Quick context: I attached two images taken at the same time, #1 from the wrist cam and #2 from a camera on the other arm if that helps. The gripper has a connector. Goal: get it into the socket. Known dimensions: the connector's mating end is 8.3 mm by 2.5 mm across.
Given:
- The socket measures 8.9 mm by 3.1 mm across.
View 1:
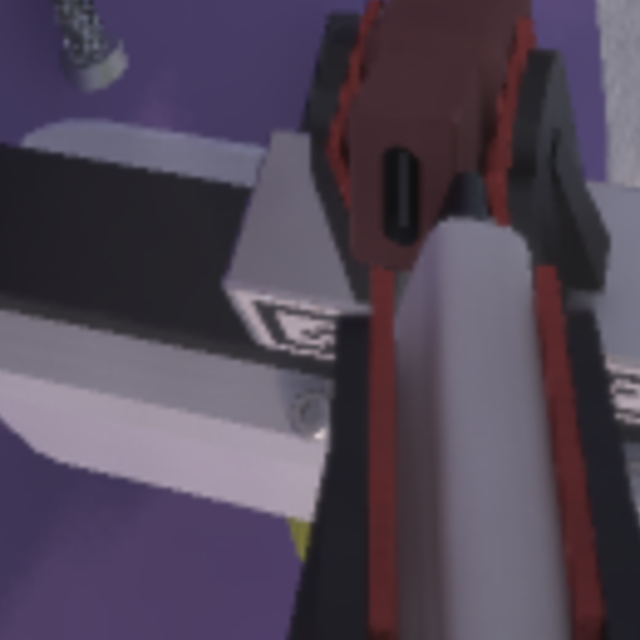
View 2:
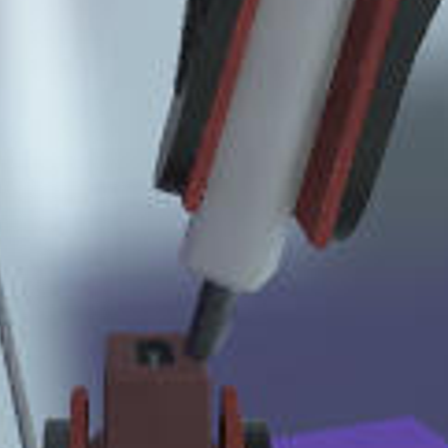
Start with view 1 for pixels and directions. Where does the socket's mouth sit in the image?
(400, 196)
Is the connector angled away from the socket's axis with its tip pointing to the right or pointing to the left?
left
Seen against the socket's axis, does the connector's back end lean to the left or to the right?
right
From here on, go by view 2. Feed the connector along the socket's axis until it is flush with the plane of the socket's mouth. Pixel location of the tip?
(204, 352)
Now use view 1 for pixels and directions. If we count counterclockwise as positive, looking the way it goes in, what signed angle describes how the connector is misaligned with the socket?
-18°
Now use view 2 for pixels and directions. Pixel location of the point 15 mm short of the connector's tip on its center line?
(253, 179)
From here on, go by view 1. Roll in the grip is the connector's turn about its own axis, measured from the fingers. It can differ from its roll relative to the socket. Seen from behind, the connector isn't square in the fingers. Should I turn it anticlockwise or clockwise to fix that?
anticlockwise
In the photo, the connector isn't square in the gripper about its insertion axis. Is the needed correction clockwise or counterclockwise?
Counterclockwise
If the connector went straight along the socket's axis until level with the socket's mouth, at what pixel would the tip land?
(456, 207)
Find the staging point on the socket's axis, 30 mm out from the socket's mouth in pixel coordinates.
(258, 524)
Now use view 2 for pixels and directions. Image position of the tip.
(204, 346)
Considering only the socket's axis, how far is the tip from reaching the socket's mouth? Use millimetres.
0.5 mm
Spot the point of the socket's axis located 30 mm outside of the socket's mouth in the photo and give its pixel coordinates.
(153, 3)
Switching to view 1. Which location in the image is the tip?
(455, 210)
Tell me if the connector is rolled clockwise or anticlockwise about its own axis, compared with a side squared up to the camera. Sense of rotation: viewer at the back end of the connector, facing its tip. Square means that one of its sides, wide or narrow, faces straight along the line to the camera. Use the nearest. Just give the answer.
clockwise
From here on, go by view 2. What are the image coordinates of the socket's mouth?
(154, 351)
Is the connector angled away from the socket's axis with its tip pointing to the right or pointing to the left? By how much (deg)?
left, 16 degrees
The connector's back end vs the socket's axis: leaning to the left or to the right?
right
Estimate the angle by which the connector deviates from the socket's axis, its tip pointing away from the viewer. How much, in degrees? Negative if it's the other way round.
+5
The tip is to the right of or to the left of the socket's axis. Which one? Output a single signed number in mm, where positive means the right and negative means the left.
+4.3
